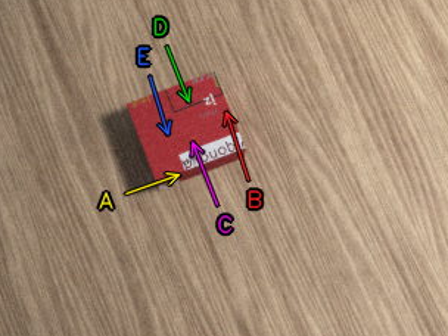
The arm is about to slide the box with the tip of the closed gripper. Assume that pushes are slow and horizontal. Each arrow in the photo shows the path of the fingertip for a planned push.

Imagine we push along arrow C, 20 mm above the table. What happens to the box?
It slides along with almost no turn.
